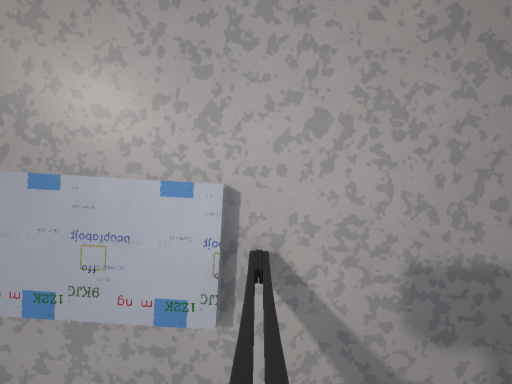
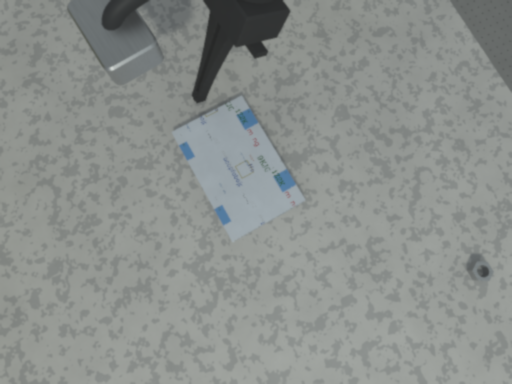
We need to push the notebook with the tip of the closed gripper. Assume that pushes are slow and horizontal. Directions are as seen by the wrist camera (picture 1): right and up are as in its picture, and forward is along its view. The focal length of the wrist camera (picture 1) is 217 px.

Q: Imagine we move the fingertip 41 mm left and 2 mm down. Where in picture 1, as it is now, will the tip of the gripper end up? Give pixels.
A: (194, 259)

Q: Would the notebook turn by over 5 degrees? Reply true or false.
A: false
